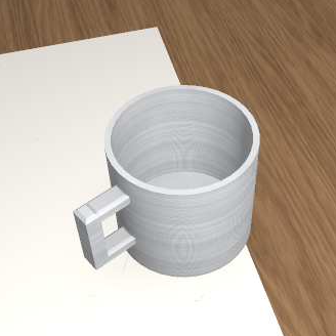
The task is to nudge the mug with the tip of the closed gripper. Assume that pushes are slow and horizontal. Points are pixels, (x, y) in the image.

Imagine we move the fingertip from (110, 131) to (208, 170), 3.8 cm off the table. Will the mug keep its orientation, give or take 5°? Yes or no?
No
